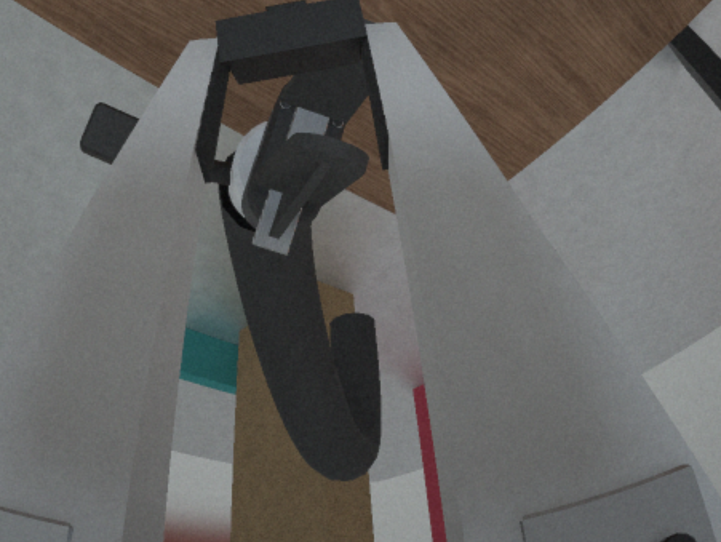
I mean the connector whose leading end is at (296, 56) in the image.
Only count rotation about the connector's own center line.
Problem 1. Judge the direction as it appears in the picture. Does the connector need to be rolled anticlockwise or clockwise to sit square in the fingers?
Clockwise
